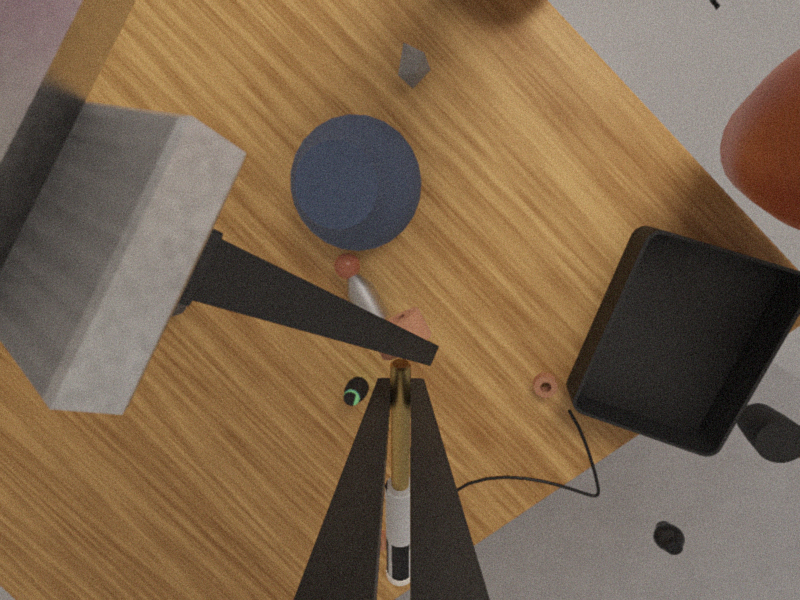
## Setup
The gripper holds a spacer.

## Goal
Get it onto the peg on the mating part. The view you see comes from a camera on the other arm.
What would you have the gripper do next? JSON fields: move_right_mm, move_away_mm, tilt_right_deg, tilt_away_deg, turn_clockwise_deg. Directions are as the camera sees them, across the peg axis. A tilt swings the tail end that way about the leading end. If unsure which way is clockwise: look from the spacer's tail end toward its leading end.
{"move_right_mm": -2.3, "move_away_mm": 0.9, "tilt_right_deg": 28, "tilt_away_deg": -19, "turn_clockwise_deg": 0}

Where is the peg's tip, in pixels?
(400, 363)

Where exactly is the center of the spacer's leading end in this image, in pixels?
(407, 346)

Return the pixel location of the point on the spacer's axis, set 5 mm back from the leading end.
(400, 333)

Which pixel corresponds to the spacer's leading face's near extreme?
(403, 355)

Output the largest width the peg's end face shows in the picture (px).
16 px

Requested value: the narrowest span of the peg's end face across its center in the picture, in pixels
9 px

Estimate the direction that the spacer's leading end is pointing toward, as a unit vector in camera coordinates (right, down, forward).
[0.47, 0.87, 0.13]

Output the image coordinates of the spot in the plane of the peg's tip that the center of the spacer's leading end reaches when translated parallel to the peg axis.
(407, 364)

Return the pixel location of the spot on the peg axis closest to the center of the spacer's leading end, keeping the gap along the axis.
(400, 344)
